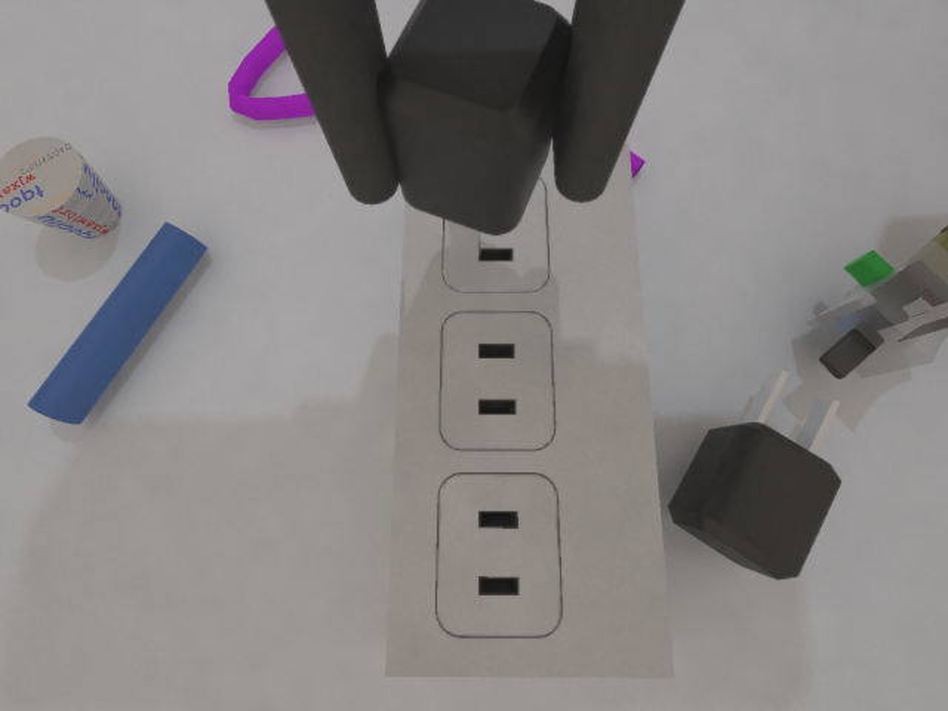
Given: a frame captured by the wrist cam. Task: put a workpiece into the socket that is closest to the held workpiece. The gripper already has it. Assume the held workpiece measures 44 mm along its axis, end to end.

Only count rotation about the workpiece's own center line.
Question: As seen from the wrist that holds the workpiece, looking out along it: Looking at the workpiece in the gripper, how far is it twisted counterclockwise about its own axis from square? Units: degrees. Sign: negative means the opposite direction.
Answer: -22.3

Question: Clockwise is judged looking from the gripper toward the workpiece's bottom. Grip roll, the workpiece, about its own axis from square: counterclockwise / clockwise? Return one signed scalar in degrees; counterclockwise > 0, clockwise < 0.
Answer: -22.3

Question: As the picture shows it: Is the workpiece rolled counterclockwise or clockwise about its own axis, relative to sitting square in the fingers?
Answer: clockwise

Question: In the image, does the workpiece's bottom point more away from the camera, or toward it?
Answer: away
